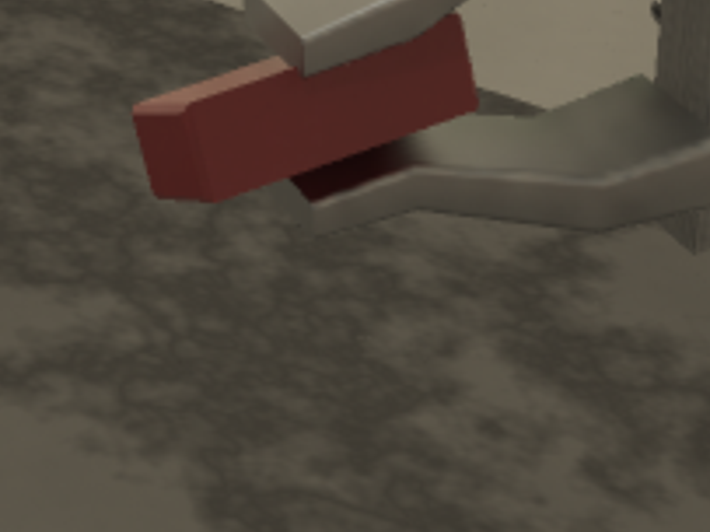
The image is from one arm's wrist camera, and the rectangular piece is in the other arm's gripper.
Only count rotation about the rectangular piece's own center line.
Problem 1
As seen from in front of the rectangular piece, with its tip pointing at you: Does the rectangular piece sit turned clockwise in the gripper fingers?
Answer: No
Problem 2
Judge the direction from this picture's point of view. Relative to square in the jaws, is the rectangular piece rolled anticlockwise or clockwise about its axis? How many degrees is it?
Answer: 27° anticlockwise
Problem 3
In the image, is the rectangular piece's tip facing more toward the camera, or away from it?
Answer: Toward
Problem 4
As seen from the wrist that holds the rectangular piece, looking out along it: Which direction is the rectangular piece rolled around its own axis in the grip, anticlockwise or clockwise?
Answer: Clockwise
